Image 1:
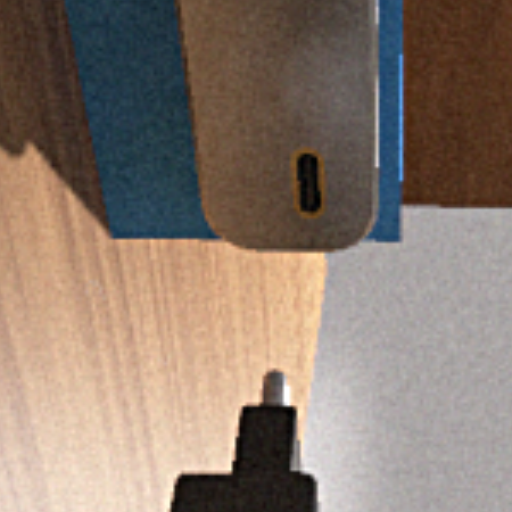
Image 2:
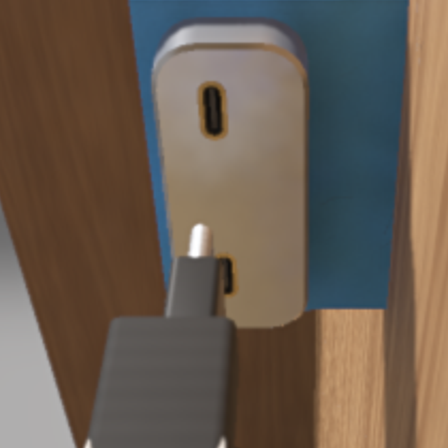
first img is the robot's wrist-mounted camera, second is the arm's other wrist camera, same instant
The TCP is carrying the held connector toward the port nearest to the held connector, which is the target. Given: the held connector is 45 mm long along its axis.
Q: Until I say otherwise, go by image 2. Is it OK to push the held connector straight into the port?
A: Not yet. Shift the held connector 4.3 mm away from the camera. Then guide it straight in.

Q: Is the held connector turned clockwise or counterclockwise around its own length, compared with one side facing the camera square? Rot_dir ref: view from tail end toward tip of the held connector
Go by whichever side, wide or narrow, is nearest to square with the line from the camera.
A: counterclockwise
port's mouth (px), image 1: (308,183)
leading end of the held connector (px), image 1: (277,398)
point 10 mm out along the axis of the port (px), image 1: (303,223)
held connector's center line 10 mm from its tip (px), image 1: (270,460)
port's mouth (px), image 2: (213,111)
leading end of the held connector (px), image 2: (204,251)
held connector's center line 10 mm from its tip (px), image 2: (198,306)
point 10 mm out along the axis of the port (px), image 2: (209,147)
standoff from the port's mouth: 39.4 mm
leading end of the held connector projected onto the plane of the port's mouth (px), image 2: (218,86)
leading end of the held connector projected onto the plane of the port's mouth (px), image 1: (302,212)

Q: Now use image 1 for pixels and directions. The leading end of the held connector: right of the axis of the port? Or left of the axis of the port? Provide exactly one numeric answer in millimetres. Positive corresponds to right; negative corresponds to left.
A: -0.3
